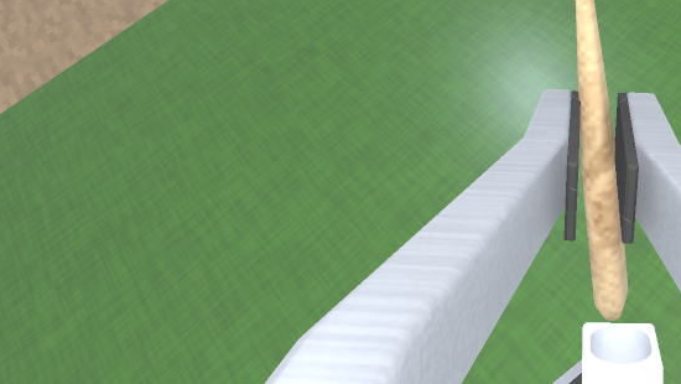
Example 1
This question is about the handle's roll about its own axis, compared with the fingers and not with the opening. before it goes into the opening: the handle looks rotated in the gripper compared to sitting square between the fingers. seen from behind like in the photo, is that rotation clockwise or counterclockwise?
clockwise
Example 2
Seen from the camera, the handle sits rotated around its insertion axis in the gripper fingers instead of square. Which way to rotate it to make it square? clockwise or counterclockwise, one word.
counterclockwise
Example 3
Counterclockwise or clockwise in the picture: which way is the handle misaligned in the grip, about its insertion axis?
clockwise
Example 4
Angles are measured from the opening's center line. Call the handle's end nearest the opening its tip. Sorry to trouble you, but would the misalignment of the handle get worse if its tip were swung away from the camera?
Yes
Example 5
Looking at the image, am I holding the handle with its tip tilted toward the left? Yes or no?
No
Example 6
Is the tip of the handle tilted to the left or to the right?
The tip is tilted to the right.
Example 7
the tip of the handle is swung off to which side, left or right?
right
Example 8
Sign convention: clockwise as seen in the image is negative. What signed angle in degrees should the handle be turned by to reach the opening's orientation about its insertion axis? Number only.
13.9
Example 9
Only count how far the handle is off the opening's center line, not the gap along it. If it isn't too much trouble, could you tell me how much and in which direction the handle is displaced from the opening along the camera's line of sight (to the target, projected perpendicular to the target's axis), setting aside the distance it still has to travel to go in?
3.8 mm away from the camera
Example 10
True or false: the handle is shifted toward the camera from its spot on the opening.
False
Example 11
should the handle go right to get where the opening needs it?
yes
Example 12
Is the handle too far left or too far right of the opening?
left
